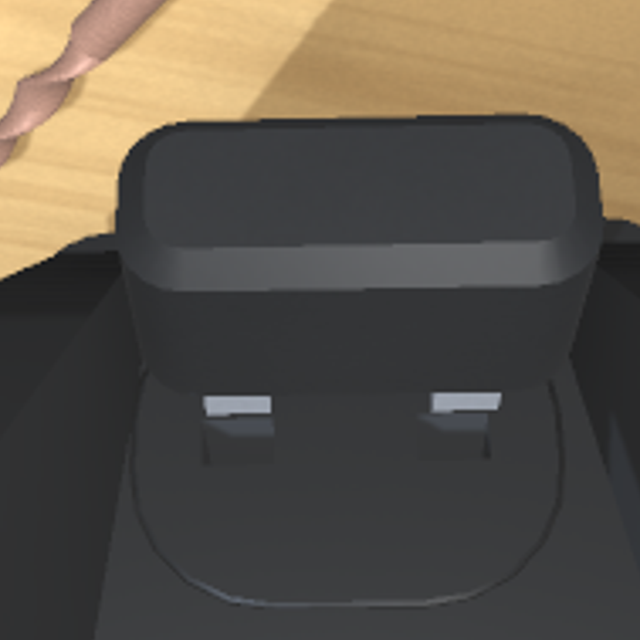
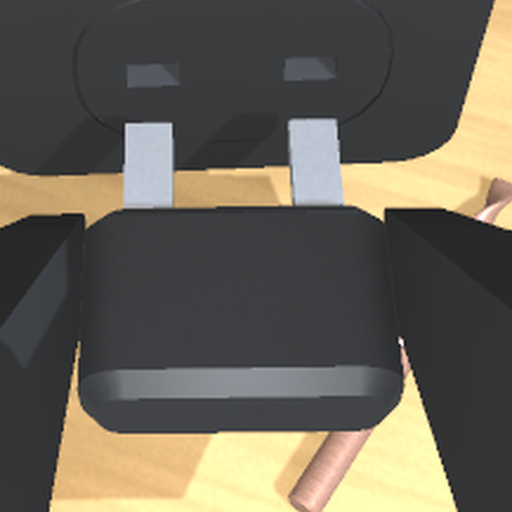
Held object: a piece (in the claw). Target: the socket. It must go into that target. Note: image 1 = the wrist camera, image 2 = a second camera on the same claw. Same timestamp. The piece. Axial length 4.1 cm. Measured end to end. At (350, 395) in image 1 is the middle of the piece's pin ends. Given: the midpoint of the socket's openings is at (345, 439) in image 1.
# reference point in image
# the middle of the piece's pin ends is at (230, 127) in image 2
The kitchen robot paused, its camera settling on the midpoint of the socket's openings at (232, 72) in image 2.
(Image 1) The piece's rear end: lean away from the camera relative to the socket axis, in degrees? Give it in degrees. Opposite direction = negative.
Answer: -2

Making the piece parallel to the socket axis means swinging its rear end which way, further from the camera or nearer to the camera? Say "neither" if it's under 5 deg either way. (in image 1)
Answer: neither
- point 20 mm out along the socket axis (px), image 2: (240, 196)
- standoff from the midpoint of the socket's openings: 0.0085 m

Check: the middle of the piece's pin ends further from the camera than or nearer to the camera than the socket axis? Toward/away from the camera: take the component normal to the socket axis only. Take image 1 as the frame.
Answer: further
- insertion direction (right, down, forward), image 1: [0.07, 0.52, 0.85]
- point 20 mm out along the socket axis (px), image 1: (341, 352)

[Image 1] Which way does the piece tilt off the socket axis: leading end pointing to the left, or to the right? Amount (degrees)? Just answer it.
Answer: left, 1 deg

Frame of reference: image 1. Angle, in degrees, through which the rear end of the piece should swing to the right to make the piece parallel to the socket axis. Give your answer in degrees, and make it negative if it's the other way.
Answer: -1
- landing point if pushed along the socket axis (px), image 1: (351, 430)
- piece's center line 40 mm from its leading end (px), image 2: (240, 404)
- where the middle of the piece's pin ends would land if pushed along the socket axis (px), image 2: (226, 76)
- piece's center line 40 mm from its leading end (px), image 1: (357, 194)
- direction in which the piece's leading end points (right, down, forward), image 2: [0.00, -0.83, 0.56]
